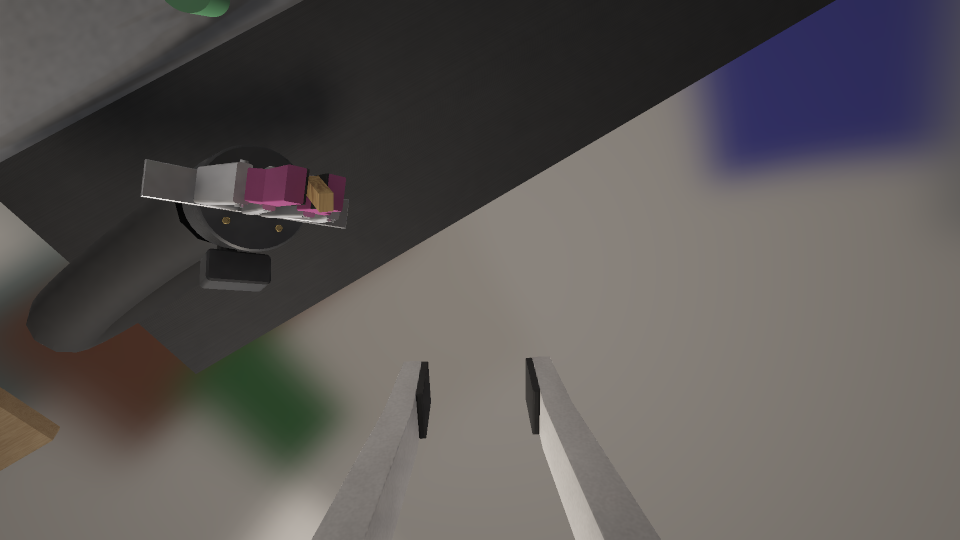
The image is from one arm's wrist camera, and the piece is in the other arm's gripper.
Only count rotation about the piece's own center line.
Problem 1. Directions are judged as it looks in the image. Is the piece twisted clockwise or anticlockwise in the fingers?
anticlockwise
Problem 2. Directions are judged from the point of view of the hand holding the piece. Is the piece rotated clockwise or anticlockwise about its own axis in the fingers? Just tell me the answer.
clockwise
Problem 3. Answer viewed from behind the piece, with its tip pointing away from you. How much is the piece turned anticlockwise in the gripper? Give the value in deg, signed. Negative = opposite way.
-16
